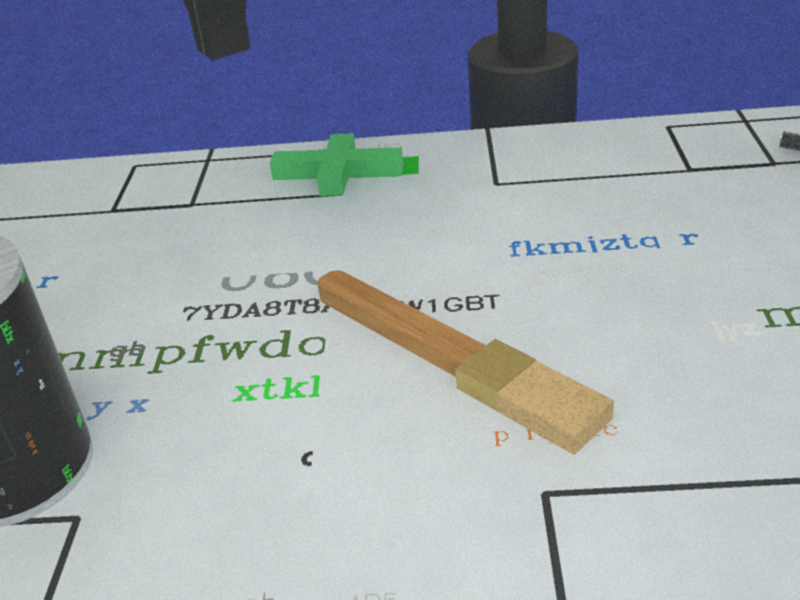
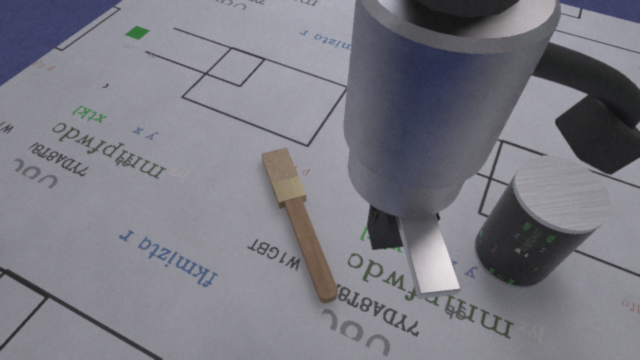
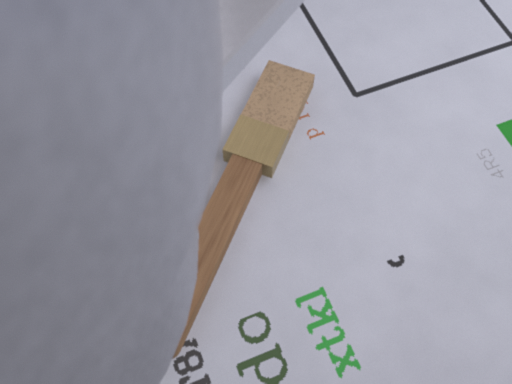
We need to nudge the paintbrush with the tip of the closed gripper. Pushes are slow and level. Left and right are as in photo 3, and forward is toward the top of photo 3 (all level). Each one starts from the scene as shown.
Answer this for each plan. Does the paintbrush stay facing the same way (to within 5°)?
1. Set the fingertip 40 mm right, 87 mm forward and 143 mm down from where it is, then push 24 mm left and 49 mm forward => No.
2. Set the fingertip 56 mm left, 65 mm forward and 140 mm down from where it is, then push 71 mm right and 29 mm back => No.
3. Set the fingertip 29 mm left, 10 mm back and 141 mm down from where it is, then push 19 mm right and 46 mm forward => Yes.
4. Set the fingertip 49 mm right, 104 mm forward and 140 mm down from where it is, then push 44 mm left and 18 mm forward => No.
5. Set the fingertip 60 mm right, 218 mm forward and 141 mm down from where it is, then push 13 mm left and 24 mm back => Yes.
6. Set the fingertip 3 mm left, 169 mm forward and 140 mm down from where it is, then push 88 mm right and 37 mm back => No.
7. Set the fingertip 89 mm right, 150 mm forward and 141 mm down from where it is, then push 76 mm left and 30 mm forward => No.
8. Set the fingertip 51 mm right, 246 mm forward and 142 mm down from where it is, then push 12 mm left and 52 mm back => Yes.
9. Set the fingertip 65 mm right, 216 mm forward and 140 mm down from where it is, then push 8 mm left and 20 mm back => Yes.
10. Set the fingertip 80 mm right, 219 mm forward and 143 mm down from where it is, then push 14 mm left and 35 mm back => Yes.
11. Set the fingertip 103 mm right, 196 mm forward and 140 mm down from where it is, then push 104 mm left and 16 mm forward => No.
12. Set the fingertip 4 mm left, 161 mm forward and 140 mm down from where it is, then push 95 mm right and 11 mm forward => No.
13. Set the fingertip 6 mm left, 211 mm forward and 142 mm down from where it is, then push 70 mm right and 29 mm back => No.
